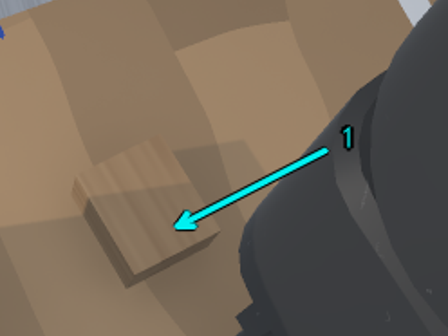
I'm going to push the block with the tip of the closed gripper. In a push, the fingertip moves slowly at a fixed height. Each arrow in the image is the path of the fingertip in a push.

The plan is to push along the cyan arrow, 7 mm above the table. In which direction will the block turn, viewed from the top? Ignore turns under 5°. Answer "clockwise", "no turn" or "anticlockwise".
clockwise

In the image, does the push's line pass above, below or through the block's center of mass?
Below it

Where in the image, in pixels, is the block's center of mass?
[143, 211]

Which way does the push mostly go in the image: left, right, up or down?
left

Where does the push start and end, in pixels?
From [325, 150] to [177, 226]
